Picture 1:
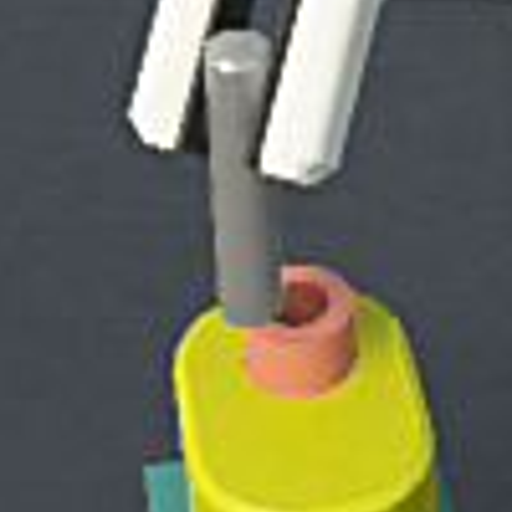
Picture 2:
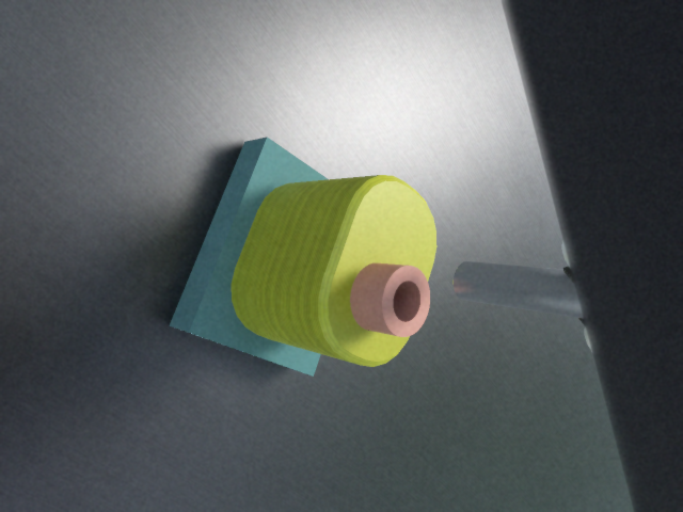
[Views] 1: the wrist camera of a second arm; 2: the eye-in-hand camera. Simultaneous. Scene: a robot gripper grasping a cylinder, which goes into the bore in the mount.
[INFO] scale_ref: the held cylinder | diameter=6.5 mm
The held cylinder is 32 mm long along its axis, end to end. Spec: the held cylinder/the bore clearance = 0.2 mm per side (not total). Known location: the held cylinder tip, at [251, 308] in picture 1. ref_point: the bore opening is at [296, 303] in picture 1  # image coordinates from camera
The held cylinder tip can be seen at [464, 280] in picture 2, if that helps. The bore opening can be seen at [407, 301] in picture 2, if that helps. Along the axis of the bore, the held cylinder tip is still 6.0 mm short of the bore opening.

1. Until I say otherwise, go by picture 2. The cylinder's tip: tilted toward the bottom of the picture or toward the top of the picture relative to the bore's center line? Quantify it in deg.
1° up
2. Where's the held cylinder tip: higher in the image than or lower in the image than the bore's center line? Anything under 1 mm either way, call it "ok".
Higher
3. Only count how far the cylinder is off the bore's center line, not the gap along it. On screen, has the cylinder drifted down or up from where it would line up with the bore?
Up
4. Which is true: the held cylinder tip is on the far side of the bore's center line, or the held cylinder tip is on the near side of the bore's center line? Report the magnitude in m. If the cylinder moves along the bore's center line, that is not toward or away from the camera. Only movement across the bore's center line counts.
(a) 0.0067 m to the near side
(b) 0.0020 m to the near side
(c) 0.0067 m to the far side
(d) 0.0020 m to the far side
c
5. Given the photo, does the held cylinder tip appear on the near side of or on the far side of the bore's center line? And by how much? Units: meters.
0.0067 m to the far side
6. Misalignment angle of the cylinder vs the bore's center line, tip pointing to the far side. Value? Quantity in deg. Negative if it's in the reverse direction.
2
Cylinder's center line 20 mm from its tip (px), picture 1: [243, 148]
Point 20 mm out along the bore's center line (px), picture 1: [284, 153]
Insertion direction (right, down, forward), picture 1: [0.06, 0.86, 0.50]
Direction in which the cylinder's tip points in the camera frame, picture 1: [0.03, 0.88, 0.47]
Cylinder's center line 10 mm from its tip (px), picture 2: [518, 286]
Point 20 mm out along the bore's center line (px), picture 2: [516, 316]
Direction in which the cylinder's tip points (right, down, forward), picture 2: [-0.63, -0.07, 0.77]
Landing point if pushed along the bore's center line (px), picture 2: [435, 277]
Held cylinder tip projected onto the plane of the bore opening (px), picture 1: [255, 353]
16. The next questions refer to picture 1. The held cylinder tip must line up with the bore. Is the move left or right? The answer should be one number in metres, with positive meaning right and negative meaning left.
0.0046
